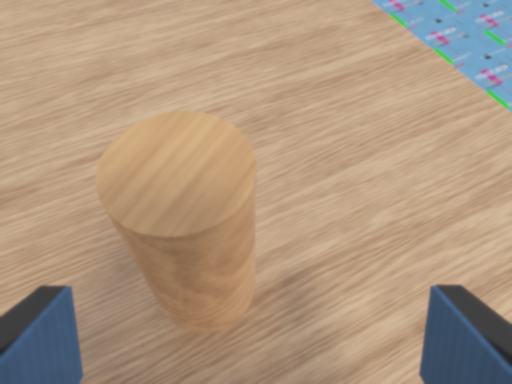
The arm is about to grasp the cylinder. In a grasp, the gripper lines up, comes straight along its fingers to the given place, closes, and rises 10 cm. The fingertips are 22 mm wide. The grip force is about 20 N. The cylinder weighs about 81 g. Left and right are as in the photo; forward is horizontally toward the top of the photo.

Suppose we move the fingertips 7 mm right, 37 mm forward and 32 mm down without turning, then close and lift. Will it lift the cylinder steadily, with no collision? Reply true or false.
false

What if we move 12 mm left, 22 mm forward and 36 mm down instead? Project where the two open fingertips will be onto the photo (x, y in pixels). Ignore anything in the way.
(98, 291) and (331, 291)
